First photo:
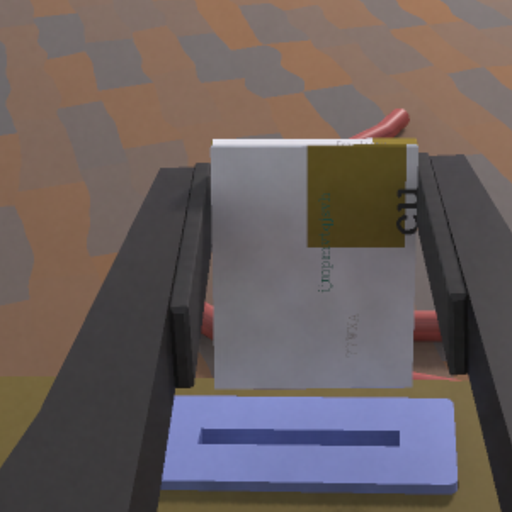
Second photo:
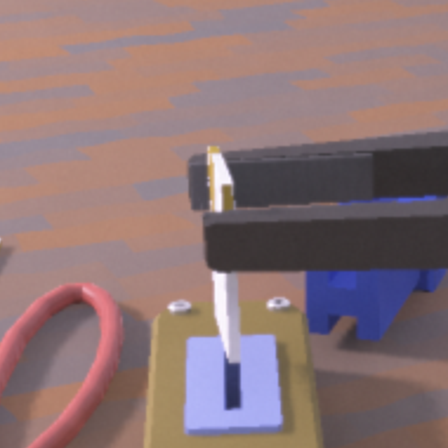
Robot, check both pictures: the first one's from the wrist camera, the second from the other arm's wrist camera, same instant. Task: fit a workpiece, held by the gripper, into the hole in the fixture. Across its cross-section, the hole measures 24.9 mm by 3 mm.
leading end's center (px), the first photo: [313, 384]
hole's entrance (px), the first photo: [298, 437]
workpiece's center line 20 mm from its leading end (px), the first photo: [314, 235]
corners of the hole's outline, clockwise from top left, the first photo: [201, 428], [400, 430], [399, 446], [197, 443]
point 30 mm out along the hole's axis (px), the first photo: [287, 215]
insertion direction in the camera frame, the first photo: [0.04, 0.97, 0.23]
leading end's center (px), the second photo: [228, 338]
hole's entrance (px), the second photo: [232, 379]
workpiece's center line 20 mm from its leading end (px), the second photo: [222, 231]
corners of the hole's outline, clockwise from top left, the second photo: [223, 351], [239, 350], [241, 409], [224, 409]
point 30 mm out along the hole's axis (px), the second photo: [224, 222]
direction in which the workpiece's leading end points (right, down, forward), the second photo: [-0.01, 0.89, 0.46]
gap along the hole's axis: 7.2 mm
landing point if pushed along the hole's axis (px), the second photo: [229, 374]
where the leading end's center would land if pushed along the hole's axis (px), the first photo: [315, 435]
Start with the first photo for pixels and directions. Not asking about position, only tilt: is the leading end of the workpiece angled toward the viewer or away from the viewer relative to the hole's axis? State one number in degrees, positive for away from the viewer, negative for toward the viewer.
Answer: 0
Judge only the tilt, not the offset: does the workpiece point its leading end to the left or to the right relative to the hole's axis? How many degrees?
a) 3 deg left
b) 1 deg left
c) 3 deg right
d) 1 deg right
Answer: a
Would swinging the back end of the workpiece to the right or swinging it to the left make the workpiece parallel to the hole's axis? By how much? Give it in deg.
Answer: left, 3 deg
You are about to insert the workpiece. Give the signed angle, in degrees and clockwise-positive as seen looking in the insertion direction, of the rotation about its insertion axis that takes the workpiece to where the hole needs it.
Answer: +5°
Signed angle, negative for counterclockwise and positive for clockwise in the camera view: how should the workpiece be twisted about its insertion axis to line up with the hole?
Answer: 5°
